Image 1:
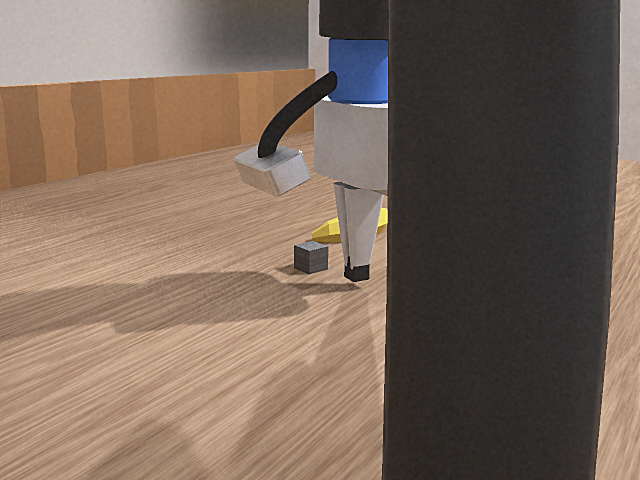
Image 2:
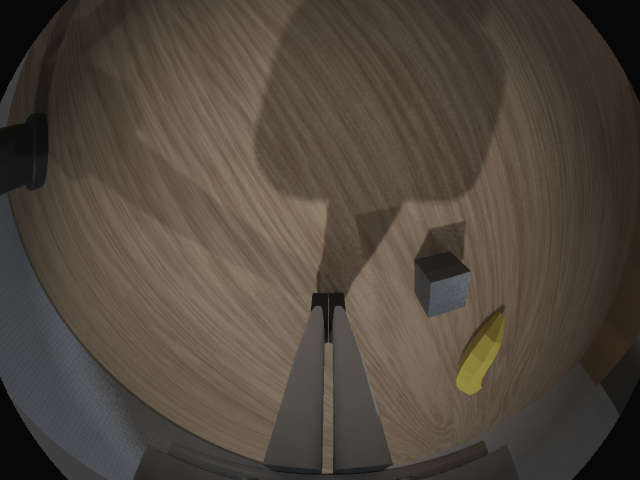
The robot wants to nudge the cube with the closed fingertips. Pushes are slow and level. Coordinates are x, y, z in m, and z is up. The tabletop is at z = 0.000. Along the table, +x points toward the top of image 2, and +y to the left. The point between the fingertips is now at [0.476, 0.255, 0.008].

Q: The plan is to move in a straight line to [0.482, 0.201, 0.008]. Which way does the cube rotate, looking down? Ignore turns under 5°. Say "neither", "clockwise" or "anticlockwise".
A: anticlockwise
